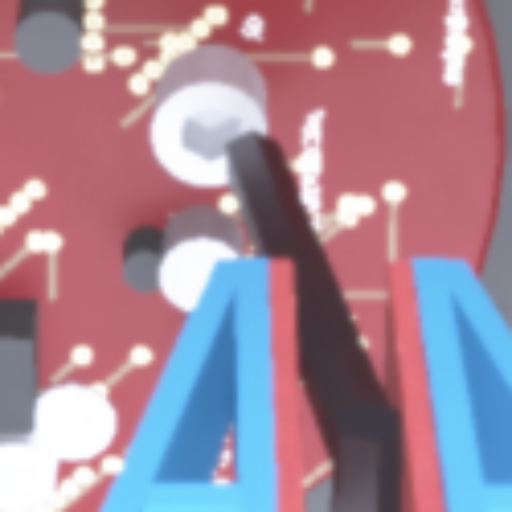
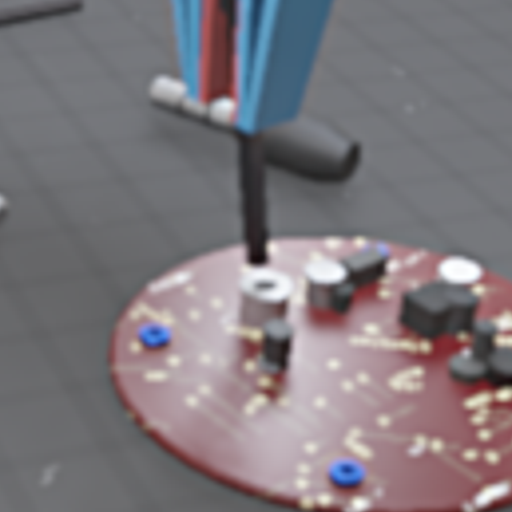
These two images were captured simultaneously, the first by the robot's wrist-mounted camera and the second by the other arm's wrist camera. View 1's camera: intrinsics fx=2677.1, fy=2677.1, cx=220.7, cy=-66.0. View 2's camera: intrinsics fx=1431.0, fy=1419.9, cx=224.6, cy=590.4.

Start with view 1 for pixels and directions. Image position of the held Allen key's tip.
[251, 155]
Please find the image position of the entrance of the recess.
[210, 134]
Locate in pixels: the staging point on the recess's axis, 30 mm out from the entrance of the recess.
[209, 337]
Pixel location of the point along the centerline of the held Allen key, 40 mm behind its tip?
[351, 411]
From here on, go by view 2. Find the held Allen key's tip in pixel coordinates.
[258, 264]
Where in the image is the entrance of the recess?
[266, 284]
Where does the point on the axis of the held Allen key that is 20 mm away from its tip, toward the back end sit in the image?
[250, 155]
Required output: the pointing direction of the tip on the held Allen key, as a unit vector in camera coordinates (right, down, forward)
[0.08, 0.79, 0.60]
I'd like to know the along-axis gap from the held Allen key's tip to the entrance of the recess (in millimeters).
2 mm
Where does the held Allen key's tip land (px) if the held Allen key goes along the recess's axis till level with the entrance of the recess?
[256, 276]
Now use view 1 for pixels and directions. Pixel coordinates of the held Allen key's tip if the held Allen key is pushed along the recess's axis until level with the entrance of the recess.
[250, 141]
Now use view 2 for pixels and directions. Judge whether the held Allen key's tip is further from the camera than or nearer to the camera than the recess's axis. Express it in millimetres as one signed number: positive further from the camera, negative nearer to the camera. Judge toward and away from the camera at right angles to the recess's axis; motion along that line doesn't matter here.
3
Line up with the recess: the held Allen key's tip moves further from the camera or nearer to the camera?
Nearer
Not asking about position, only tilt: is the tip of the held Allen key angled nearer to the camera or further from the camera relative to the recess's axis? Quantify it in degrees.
Nearer, 4°
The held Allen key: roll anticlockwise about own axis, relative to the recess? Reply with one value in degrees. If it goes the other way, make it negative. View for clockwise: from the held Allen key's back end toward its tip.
0
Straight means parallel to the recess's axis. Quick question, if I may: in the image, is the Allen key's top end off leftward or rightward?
It is off 9° leftward.
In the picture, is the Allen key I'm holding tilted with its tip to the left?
No
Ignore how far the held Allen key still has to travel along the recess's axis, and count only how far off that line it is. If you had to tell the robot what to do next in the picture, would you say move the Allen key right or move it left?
I'd say move it right.
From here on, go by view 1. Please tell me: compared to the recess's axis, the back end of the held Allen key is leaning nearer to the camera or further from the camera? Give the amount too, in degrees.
Nearer, 3°
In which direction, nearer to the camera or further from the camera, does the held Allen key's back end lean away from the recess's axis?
Nearer
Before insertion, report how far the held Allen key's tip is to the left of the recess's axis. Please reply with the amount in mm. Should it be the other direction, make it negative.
-3
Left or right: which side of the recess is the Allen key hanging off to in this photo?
right
